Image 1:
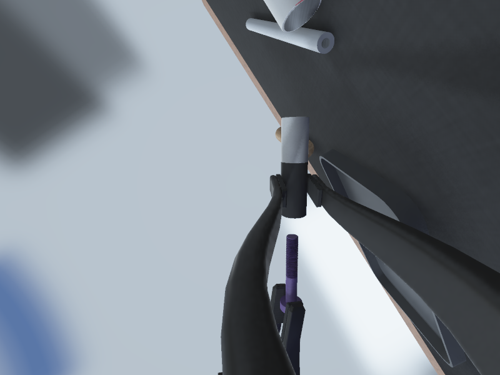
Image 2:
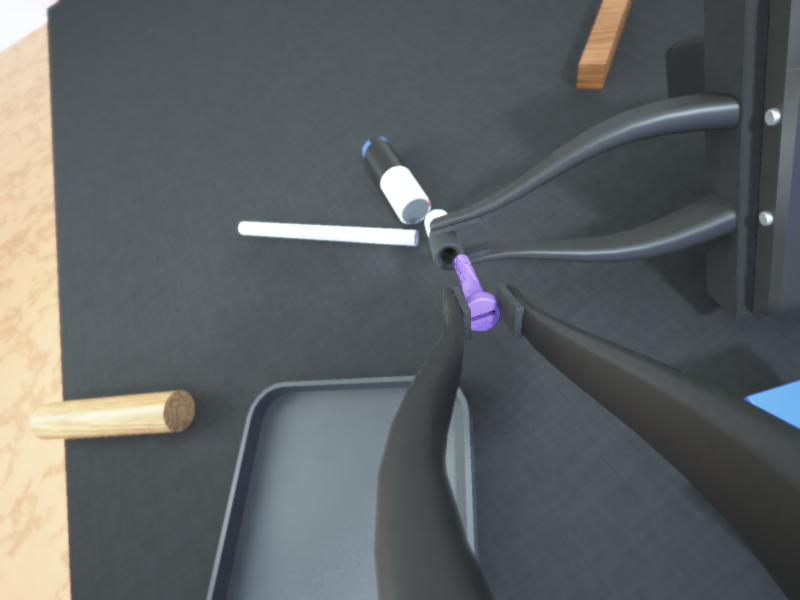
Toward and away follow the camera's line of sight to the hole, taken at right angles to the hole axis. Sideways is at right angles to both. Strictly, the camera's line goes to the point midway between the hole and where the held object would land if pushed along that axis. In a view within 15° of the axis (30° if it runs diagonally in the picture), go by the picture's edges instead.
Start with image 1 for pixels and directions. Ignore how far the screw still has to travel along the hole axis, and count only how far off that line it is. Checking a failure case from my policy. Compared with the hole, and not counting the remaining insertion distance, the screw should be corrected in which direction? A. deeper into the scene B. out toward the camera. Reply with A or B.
A
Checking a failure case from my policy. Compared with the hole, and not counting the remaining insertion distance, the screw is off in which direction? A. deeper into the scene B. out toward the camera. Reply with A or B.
B
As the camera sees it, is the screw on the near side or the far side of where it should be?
the near side
